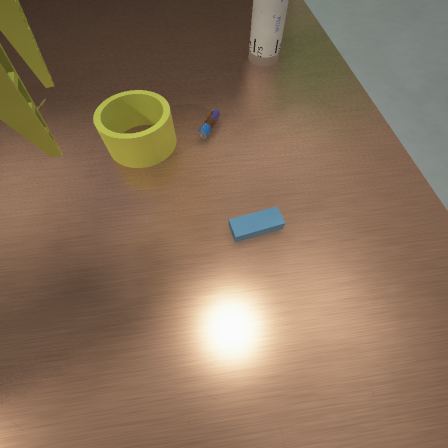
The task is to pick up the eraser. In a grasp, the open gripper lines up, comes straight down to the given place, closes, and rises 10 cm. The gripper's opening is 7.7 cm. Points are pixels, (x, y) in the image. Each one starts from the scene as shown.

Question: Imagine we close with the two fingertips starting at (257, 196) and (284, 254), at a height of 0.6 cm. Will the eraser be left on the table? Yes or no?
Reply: No

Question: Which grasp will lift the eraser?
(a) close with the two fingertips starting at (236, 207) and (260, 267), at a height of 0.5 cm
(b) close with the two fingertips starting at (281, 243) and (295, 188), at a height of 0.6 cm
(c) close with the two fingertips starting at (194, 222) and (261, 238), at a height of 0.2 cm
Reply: (a)

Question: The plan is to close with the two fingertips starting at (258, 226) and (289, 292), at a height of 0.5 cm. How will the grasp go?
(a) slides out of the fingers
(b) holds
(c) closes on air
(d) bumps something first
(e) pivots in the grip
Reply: d

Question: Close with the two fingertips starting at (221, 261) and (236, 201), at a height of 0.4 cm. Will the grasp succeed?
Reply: No

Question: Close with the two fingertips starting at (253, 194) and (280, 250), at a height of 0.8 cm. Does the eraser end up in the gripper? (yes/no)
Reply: yes

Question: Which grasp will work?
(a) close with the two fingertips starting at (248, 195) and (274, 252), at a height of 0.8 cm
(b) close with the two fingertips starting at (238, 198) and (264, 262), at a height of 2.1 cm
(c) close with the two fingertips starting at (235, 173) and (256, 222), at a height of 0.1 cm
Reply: (a)

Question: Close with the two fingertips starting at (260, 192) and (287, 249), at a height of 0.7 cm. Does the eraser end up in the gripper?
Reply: Yes.

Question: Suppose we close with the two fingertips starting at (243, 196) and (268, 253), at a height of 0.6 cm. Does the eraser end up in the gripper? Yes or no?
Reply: Yes
